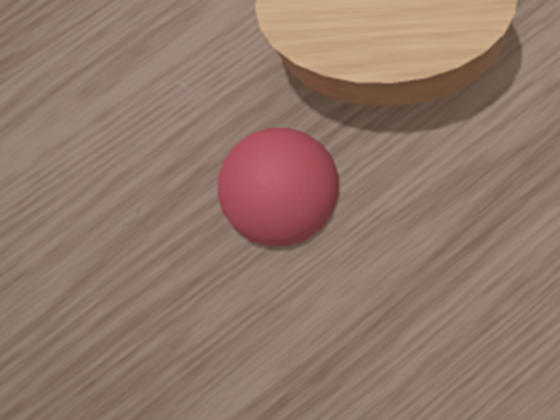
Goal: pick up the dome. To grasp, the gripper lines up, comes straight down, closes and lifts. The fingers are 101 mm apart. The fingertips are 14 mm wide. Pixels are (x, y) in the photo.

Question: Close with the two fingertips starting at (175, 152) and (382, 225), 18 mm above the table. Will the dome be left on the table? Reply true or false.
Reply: true
